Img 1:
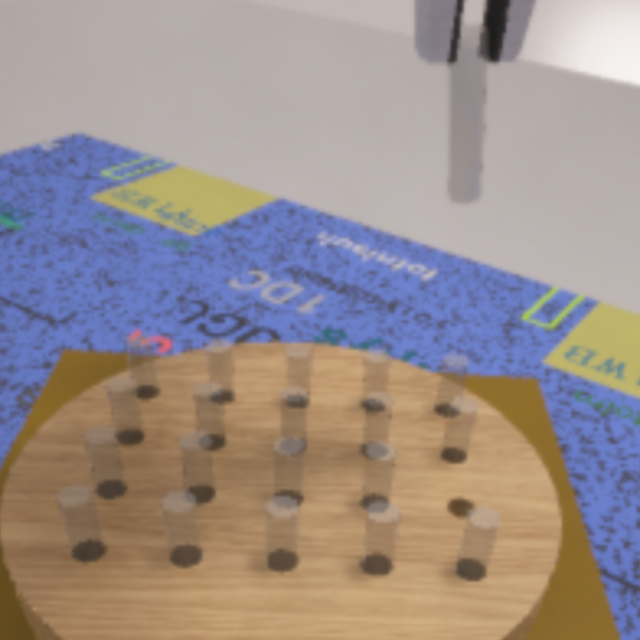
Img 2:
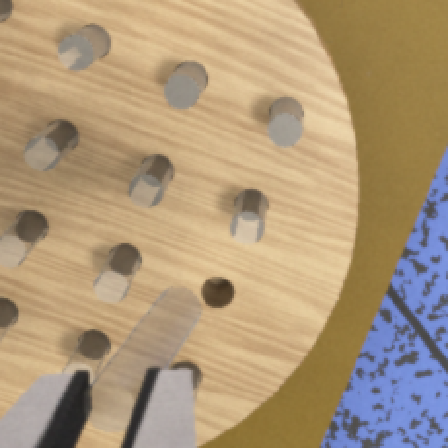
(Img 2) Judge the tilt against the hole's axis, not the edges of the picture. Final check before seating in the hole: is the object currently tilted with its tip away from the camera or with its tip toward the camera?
It is tilted with its tip 5° toward the camera.
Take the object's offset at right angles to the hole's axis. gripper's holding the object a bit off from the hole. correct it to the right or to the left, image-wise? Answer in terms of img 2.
to the right
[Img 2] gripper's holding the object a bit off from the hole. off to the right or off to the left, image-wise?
to the left
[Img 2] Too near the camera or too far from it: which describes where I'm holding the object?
Too near the camera.
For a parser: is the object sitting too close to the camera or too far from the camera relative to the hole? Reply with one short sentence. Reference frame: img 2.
It is too close to the camera.
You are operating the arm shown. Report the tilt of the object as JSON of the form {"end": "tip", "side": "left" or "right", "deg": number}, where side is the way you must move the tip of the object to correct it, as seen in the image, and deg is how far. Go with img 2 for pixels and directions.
{"end": "tip", "side": "left", "deg": 9}
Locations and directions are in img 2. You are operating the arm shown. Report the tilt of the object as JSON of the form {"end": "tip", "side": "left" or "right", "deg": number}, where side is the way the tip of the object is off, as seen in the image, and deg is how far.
{"end": "tip", "side": "right", "deg": 9}
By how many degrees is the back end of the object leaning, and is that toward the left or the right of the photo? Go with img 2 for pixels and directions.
9°, toward the left.
